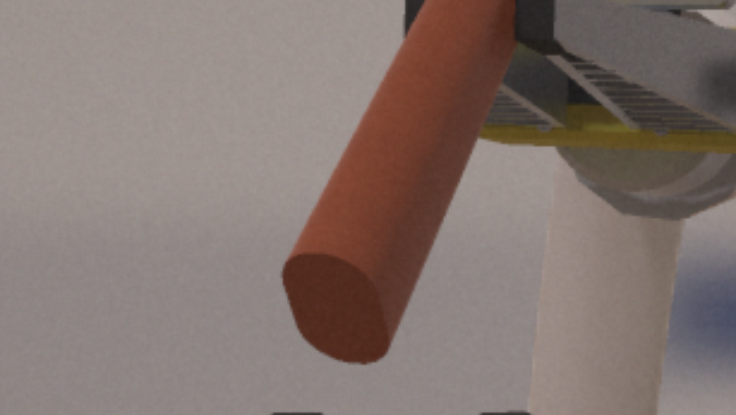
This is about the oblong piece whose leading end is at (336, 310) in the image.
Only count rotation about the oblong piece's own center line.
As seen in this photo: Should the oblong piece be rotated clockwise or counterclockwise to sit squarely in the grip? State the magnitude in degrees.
5 degrees counterclockwise

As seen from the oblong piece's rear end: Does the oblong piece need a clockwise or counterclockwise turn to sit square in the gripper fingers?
clockwise

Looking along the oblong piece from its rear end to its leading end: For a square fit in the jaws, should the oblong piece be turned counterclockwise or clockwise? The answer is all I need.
clockwise

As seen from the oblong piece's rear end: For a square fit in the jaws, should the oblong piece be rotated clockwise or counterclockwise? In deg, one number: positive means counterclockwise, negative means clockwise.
-5
